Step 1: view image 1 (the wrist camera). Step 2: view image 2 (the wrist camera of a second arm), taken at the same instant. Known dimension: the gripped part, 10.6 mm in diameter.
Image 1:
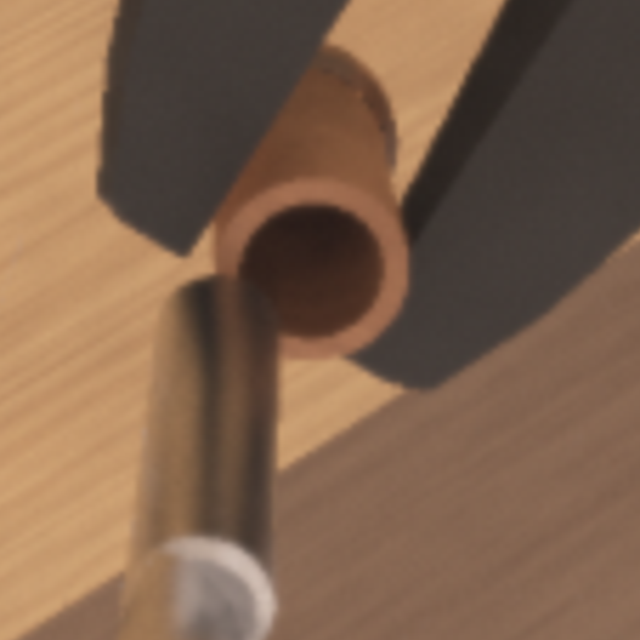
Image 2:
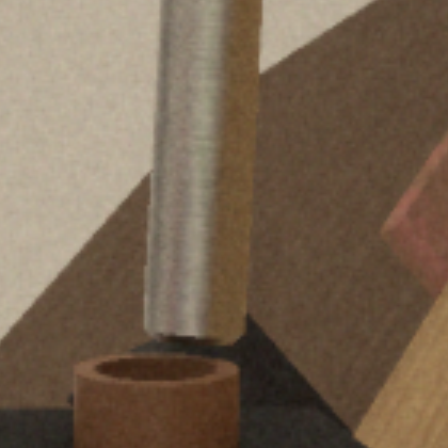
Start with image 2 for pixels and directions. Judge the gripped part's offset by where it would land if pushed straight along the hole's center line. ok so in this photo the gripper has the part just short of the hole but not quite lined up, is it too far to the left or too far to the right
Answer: too far to the right
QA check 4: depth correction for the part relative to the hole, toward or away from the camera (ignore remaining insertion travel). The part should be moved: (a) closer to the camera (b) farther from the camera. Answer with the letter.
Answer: a
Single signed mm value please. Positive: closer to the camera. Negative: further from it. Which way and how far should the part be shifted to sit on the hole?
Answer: 8.2
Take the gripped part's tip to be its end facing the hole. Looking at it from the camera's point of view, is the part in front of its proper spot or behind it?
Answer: behind
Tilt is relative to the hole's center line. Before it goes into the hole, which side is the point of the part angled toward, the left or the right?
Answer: It's angled toward the left.
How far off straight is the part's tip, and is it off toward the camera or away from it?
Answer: 2°, toward the camera
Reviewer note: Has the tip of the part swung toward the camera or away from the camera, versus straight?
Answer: The tip has swung 2° toward the camera.
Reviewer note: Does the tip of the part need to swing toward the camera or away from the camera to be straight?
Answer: The tip needs to swing 2° away from the camera.
